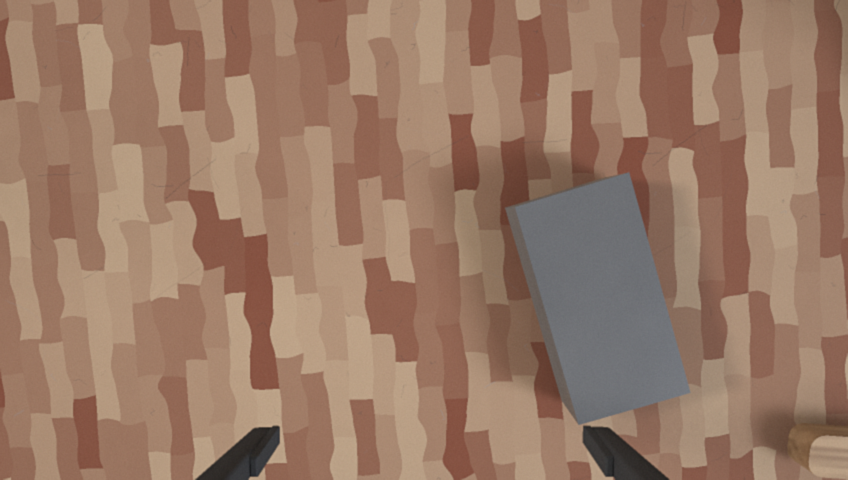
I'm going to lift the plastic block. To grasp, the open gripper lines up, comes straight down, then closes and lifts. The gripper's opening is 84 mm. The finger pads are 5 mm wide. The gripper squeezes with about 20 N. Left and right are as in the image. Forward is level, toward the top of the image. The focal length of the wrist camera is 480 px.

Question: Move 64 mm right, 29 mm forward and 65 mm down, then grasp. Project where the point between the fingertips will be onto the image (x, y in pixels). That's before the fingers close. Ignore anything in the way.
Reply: (587, 291)

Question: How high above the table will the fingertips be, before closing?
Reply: 14 mm

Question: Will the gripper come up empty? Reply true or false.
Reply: false

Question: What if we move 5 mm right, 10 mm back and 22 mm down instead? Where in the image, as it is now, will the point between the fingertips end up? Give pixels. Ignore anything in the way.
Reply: (447, 432)

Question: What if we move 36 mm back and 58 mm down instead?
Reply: (430, 455)

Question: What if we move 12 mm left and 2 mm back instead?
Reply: (388, 440)

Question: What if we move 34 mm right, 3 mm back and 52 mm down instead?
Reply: (519, 380)
